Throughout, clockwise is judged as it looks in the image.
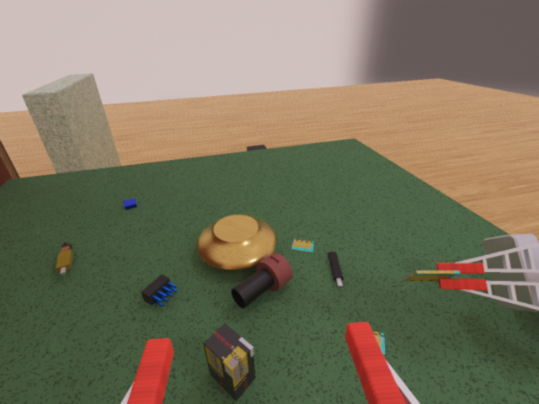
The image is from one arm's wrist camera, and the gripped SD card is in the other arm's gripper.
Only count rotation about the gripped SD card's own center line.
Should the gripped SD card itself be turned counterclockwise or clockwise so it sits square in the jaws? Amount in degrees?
18° clockwise
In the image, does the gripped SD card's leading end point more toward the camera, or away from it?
toward
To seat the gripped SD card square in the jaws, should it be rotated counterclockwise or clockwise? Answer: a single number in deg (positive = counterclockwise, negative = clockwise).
-18
